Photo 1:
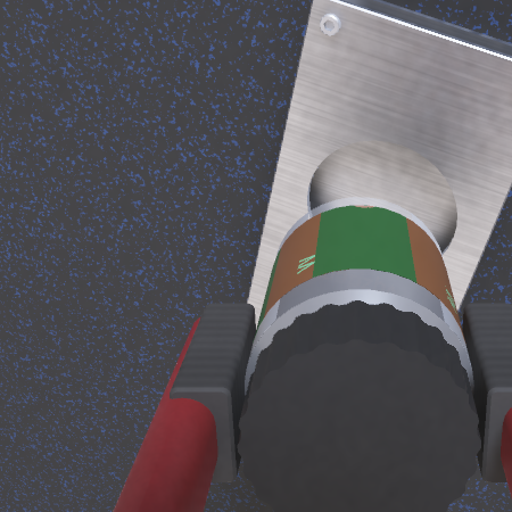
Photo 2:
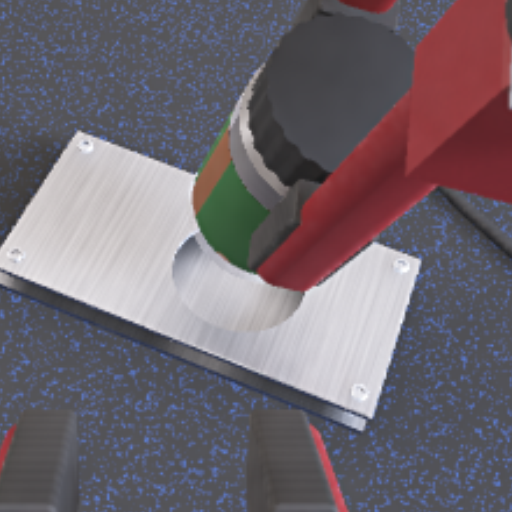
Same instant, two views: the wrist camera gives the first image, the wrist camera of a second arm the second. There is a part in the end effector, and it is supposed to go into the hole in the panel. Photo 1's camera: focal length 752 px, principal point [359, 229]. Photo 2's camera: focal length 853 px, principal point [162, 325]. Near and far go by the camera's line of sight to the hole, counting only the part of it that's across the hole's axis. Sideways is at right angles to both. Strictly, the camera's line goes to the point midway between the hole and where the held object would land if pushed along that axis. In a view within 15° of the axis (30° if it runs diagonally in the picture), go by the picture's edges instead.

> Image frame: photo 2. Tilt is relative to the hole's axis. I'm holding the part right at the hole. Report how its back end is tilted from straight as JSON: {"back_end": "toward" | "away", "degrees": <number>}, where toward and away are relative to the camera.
{"back_end": "toward", "degrees": 13}
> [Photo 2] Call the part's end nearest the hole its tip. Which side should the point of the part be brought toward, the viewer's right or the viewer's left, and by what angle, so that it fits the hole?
The viewer's right, 11°
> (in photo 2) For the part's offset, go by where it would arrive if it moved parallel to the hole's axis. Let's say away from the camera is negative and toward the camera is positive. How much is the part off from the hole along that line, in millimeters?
+2 mm
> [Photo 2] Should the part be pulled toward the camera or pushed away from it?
pushed
